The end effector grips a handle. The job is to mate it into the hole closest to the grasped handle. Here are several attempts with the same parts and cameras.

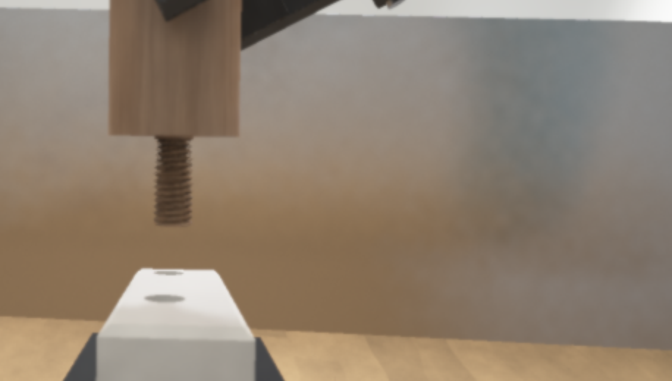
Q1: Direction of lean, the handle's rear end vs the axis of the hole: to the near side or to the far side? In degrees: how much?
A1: near side, 7.5°
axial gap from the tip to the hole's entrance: 15 mm

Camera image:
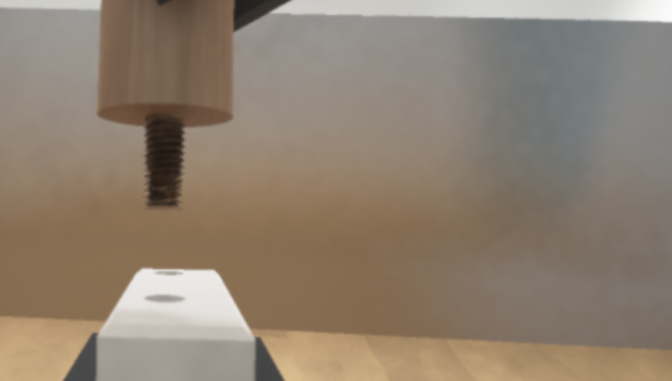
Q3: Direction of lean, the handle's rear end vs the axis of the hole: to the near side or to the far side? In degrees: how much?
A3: 0.0°
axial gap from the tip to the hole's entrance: 18 mm

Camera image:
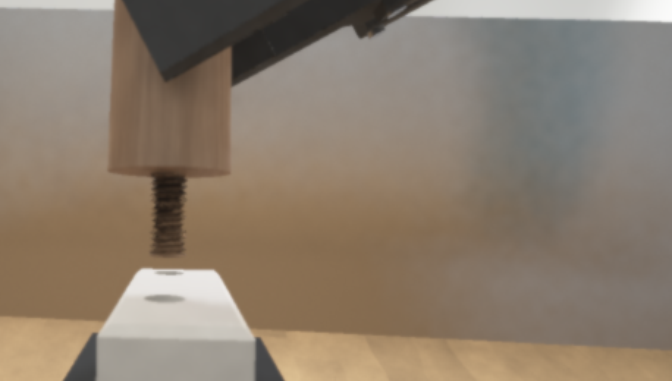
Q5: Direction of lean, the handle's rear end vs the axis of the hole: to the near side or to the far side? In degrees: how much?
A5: far side, 1.7°
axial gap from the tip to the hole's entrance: 8 mm

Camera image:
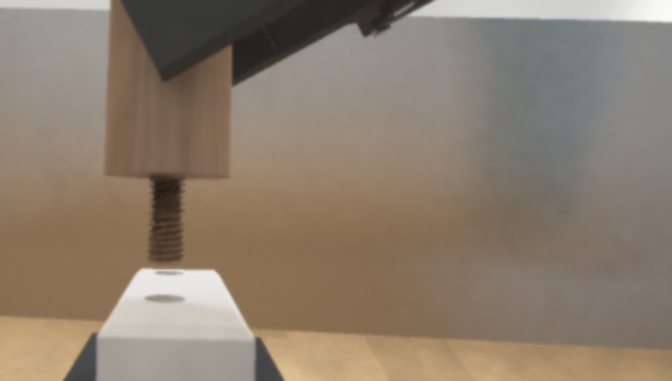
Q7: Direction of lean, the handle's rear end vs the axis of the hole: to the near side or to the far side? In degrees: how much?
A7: 0.0°
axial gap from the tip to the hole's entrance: 7 mm

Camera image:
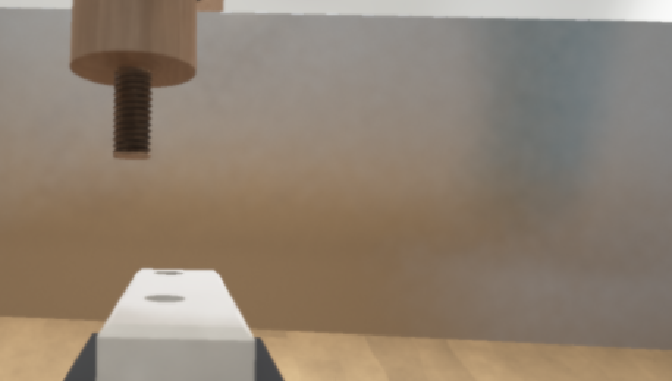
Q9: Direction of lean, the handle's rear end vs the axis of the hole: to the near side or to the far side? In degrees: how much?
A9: far side, 1.6°
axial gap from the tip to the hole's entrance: 28 mm
